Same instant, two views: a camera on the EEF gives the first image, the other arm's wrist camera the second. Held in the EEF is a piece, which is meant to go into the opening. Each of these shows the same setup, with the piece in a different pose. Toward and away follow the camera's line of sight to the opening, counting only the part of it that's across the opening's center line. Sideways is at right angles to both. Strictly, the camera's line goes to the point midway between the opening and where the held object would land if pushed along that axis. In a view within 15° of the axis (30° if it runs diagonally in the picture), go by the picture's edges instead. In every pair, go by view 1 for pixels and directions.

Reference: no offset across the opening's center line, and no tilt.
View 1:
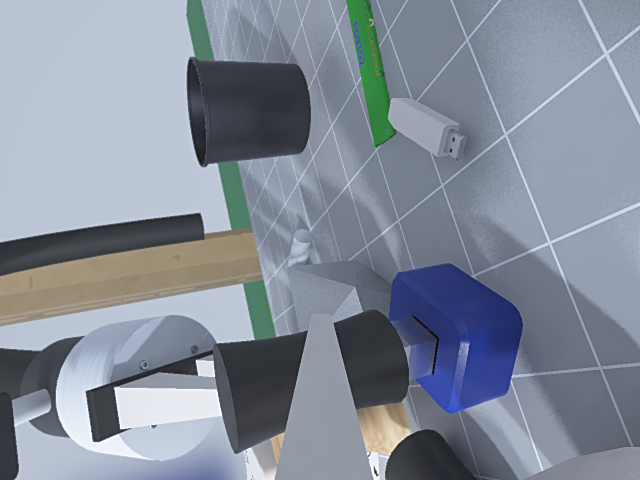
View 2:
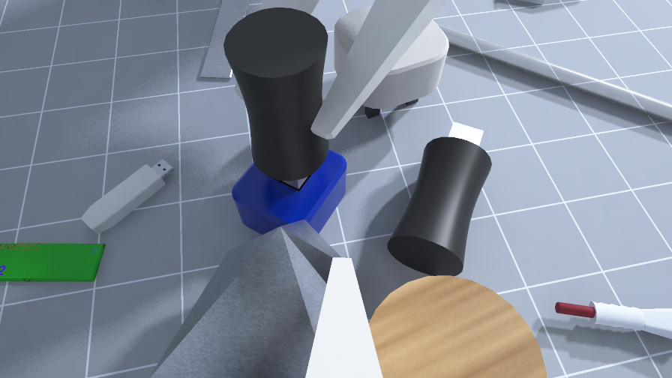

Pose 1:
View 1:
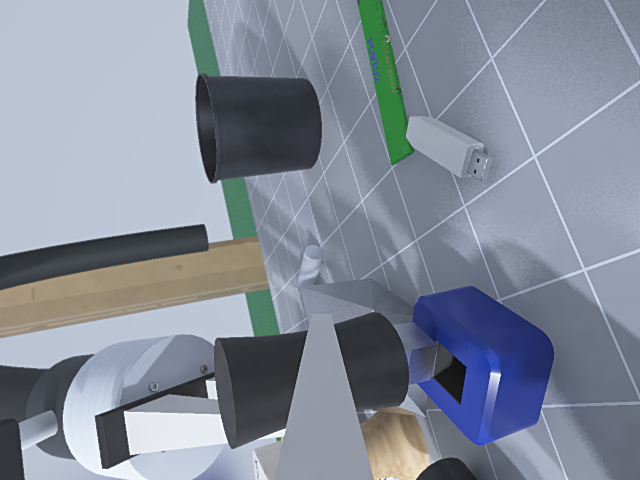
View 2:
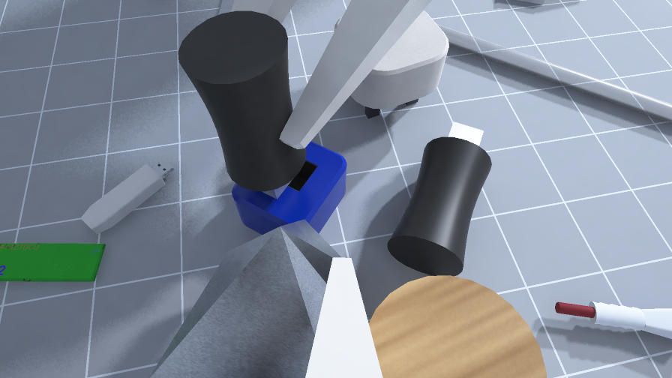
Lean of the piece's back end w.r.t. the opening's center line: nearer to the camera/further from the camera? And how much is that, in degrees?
Nearer, 1°
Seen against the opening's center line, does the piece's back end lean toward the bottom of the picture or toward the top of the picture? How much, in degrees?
Up, 3°
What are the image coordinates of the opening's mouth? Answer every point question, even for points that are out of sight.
(448, 372)
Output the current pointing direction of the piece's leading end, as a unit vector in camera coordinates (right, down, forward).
[0.92, -0.09, 0.38]

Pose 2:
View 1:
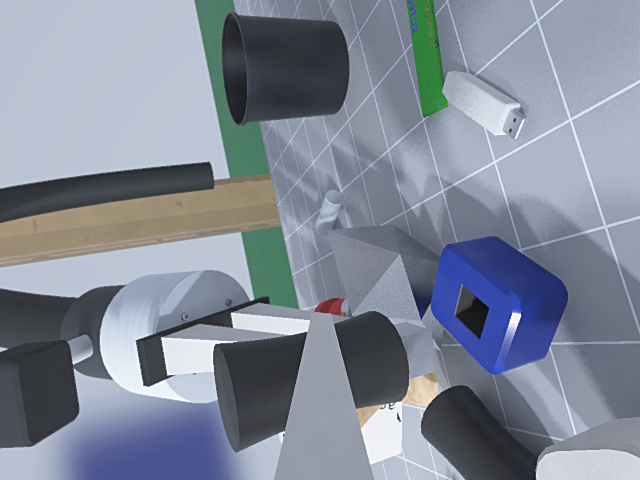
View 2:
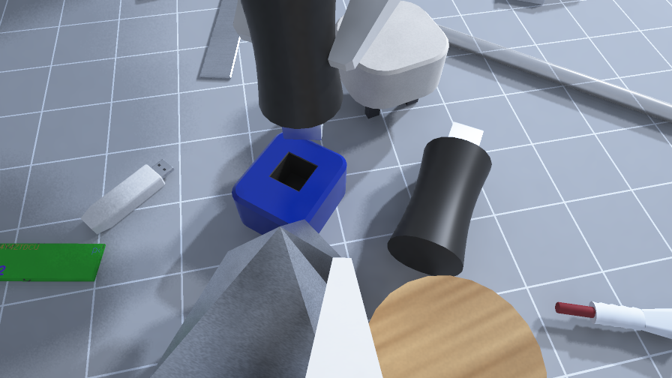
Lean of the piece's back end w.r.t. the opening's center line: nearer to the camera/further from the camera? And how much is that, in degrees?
Nearer, 2°
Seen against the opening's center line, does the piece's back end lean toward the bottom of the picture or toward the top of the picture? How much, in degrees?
Up, 1°
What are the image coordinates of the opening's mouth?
(470, 311)
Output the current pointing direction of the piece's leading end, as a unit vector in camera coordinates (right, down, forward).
[0.91, -0.12, 0.39]
